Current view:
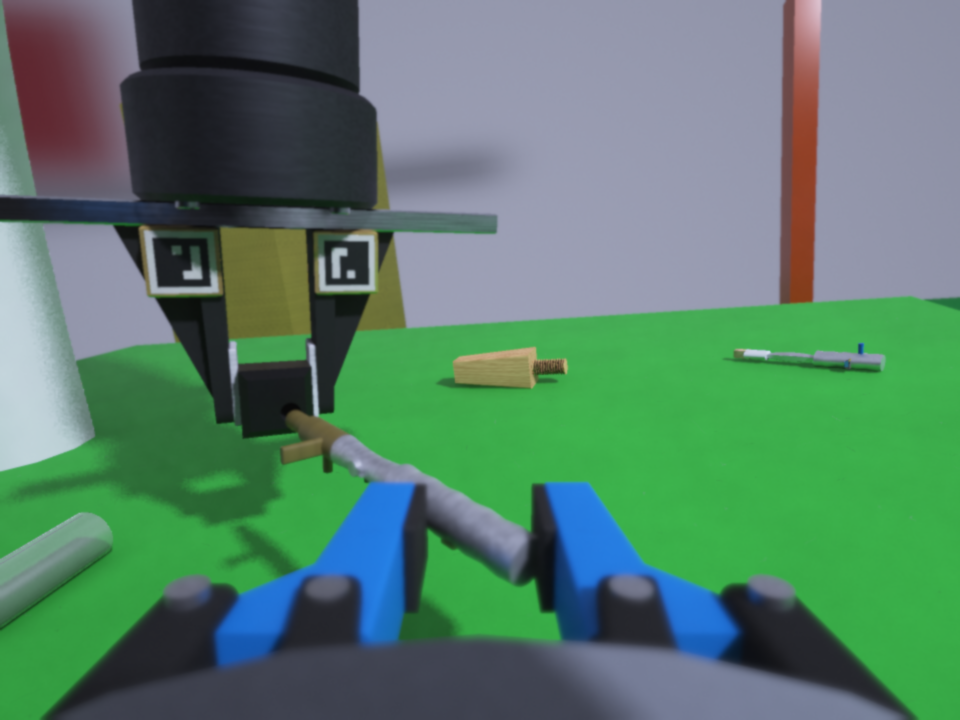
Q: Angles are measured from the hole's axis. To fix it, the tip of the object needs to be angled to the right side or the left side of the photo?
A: It needs to be angled to the right side.

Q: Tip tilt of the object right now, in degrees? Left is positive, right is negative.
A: +20°

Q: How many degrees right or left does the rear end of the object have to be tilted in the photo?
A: 20° left.

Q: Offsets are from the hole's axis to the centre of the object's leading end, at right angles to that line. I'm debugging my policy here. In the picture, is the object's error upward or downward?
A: Upward

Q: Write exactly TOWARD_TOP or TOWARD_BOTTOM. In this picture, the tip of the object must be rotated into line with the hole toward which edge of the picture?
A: TOWARD_BOTTOM

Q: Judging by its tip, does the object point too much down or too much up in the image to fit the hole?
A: up

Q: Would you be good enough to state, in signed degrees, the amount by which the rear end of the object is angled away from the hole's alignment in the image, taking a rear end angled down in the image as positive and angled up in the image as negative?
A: +5°
